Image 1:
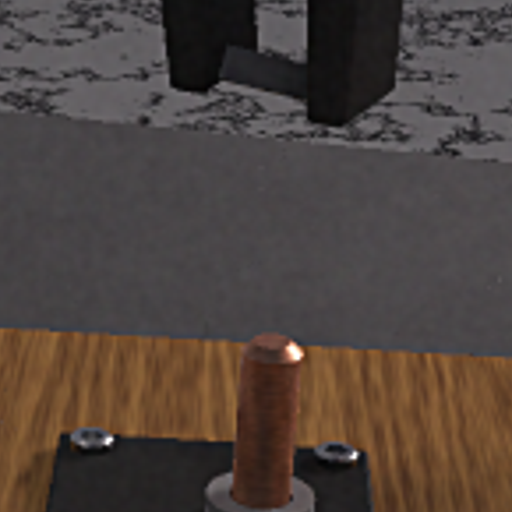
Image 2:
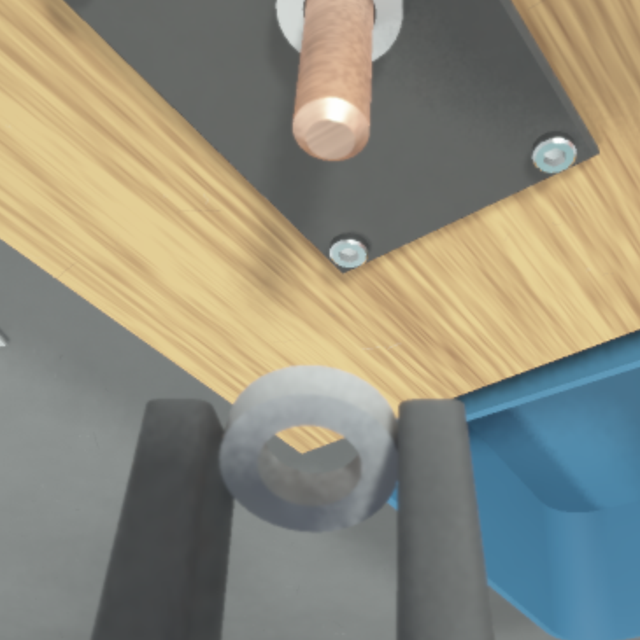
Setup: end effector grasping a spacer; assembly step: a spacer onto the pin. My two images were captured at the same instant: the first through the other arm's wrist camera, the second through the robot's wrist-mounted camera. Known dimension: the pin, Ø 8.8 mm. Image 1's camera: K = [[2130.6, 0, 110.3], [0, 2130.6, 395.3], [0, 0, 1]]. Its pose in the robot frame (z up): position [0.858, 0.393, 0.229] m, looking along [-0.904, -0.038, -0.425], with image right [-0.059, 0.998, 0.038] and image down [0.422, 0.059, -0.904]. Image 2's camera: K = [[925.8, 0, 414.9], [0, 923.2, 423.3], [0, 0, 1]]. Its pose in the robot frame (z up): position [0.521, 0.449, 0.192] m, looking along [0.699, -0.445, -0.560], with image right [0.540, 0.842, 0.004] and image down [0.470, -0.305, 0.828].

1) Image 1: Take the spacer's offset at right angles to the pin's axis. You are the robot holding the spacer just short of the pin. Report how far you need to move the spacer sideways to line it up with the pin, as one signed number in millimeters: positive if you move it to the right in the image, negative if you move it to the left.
+2.0 mm

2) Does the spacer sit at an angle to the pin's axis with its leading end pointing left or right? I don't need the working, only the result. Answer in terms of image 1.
Left

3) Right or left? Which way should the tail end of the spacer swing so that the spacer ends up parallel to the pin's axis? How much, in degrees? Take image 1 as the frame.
Left, 10 degrees

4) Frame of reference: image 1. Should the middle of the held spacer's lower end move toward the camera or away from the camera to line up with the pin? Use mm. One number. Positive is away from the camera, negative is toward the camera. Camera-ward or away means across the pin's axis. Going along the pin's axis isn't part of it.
3.2

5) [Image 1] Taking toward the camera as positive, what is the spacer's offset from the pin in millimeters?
3.2 mm

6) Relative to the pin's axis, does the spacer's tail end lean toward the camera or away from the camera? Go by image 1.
Away

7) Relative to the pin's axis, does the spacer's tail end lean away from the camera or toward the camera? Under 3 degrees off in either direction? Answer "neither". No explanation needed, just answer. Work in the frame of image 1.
Away
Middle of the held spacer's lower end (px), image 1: (277, 93)
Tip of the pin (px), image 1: (272, 341)
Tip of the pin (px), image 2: (330, 139)
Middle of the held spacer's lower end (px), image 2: (314, 434)
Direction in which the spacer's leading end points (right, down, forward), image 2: [-0.01, -0.60, 0.80]
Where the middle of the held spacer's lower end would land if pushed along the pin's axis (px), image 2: (332, 165)
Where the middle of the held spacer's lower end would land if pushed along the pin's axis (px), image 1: (258, 349)

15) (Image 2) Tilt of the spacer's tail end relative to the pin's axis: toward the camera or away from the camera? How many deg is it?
Toward, 19 degrees

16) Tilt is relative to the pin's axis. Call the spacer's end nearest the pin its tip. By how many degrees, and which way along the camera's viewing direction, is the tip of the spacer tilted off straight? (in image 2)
19° away from the camera
